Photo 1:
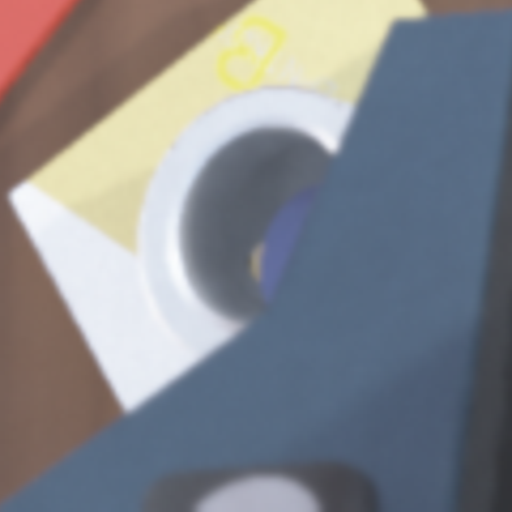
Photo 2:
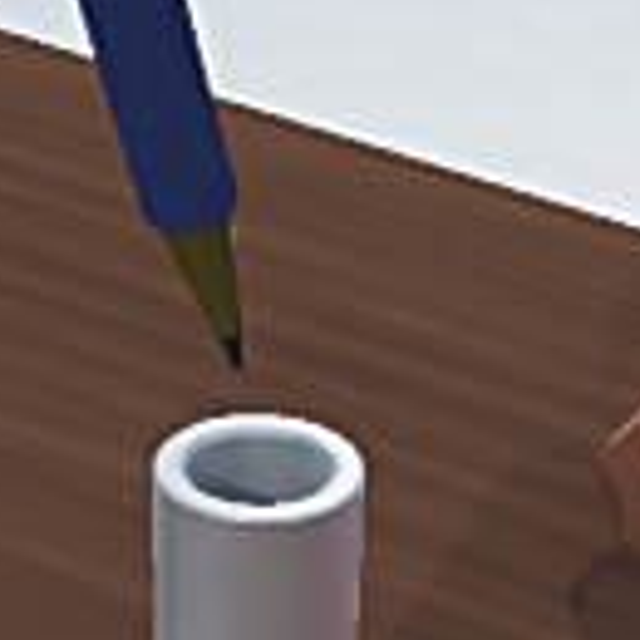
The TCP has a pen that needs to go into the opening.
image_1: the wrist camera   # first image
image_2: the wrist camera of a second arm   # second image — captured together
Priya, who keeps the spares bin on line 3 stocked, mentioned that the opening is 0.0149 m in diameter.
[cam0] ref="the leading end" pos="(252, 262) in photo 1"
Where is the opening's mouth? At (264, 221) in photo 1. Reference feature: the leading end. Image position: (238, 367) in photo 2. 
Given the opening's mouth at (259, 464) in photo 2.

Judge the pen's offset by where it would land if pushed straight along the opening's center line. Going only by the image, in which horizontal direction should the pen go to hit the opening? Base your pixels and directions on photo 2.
Rightward
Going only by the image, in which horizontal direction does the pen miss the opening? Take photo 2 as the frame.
Leftward
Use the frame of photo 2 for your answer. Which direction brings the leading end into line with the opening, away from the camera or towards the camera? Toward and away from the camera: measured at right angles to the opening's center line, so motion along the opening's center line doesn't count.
towards
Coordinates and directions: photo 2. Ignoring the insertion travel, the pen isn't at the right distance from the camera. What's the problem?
It's too far from the camera.
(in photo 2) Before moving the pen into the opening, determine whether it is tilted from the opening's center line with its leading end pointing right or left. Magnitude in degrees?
12 degrees right
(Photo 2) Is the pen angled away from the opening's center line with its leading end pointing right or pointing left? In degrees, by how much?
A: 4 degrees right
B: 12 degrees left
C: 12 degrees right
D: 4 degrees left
C
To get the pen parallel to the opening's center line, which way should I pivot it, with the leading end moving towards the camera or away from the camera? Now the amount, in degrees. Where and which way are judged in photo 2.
14 degrees towards
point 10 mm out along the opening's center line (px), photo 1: (254, 220)
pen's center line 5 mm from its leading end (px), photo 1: (268, 261)
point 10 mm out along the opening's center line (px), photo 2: (260, 378)
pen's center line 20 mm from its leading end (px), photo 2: (193, 212)
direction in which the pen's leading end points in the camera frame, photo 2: [0.11, 0.66, 0.75]
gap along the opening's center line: 10.2 mm
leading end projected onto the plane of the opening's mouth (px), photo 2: (237, 455)
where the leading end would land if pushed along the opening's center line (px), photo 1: (262, 261)
